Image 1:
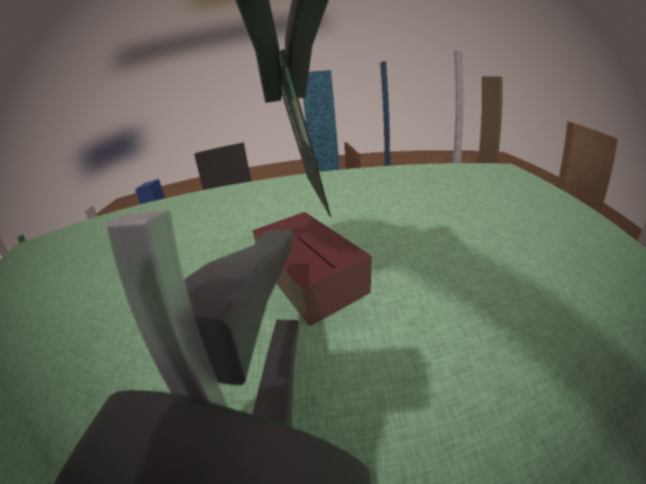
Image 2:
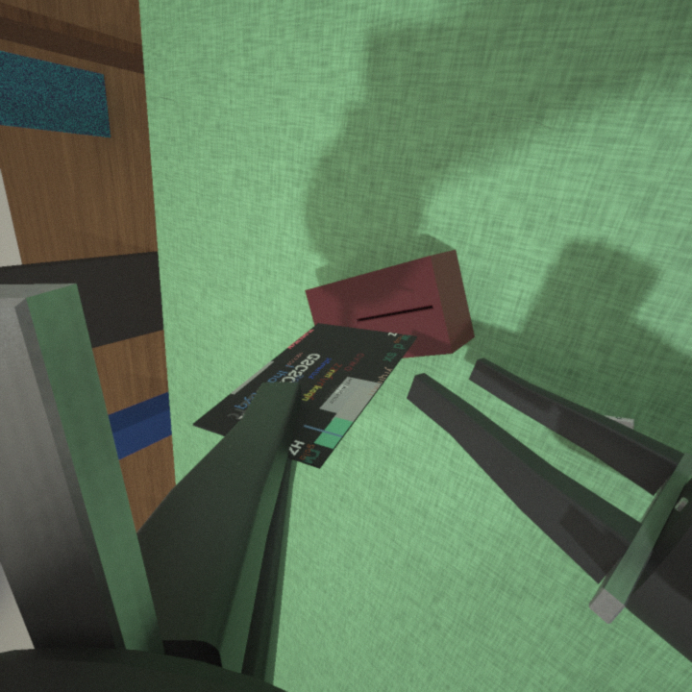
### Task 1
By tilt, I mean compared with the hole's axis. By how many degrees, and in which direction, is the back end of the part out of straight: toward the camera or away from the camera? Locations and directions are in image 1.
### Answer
10°, toward the camera

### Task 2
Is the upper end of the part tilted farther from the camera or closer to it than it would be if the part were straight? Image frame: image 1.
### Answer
closer

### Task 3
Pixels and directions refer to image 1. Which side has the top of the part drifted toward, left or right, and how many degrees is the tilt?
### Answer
Left, 9°

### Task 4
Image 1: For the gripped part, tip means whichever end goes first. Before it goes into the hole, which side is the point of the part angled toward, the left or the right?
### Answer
It's angled toward the right.

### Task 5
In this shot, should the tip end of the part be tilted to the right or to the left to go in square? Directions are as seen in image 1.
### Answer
It should be tilted to the left.

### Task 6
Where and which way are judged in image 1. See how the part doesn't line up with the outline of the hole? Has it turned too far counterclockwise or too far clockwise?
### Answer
clockwise

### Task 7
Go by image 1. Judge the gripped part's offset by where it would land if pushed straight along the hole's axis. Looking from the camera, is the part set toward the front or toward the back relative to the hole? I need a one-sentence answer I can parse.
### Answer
It is set toward the front.

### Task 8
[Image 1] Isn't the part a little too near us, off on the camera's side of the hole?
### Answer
Yes

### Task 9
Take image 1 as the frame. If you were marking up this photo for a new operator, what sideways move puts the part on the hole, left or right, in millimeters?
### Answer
Left, 7.1 mm

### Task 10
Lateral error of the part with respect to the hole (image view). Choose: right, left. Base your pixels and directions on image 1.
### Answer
Right

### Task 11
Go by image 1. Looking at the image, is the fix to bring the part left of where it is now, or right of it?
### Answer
The fix is to bring it left.
